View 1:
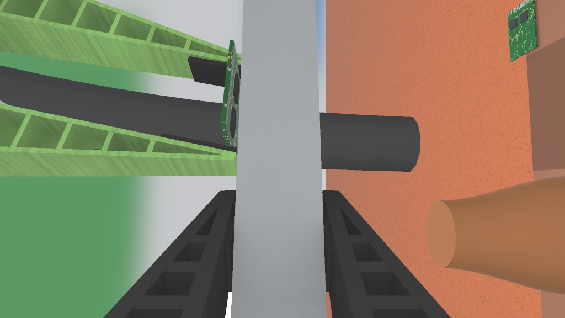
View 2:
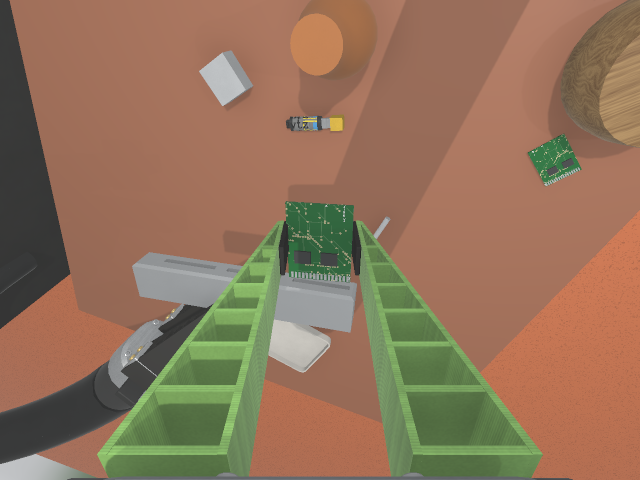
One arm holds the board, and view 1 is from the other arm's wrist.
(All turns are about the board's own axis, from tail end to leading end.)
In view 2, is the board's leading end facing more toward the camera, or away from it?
away

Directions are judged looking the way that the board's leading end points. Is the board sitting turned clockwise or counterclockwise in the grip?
clockwise

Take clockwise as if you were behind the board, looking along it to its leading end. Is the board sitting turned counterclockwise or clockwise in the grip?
clockwise

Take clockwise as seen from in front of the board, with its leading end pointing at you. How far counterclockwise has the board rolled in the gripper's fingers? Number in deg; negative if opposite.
9
